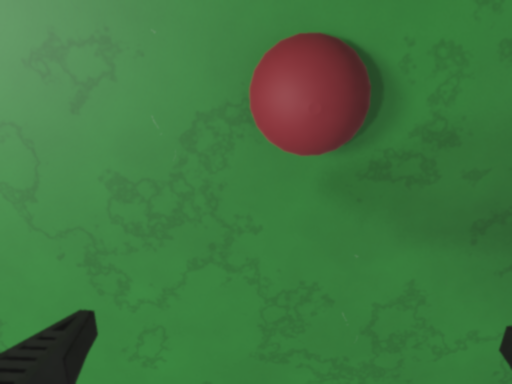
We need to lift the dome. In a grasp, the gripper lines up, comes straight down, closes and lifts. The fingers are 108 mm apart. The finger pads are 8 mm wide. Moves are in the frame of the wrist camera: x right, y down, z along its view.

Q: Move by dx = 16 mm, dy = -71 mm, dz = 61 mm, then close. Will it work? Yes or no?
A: No

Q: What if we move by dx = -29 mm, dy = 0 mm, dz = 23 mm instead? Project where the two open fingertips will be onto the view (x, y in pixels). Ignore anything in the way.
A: [32, 300] and [367, 312]
